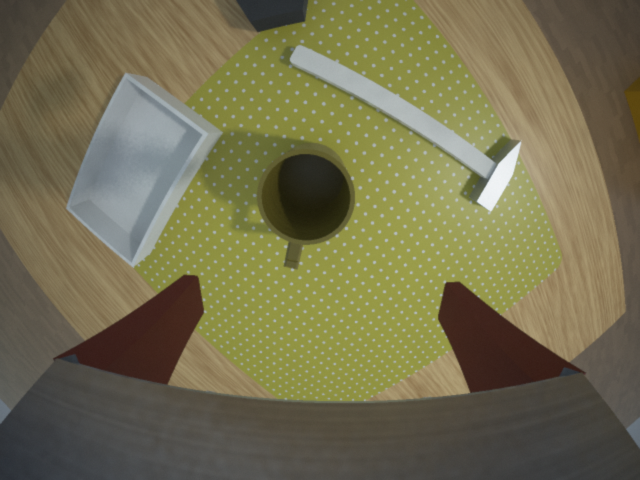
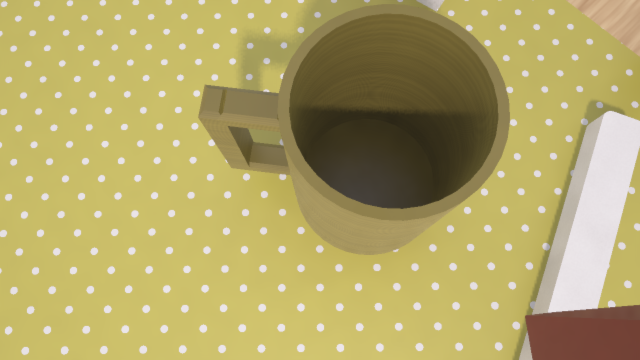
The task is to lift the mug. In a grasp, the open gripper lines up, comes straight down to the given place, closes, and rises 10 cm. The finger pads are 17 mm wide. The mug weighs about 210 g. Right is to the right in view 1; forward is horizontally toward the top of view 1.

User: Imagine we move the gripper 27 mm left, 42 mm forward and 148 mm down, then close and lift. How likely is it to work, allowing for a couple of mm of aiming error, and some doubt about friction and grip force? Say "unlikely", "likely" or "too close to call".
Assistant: unlikely

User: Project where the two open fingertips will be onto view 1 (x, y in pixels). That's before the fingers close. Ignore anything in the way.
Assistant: (232, 151) and (347, 152)

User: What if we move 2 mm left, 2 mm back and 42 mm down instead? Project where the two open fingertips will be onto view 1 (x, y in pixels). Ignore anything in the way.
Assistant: (227, 256) and (409, 261)

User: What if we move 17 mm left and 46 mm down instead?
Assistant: (202, 248) and (380, 253)

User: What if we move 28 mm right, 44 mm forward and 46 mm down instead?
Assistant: (284, 160) and (473, 170)

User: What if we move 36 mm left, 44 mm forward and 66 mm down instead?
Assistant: (177, 161) and (341, 159)

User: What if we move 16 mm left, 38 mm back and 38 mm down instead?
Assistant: (210, 317) and (378, 324)

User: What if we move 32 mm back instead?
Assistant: (215, 358) and (426, 363)

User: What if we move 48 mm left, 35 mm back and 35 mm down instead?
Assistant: (155, 313) and (316, 325)

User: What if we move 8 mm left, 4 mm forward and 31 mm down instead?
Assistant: (207, 251) and (405, 257)
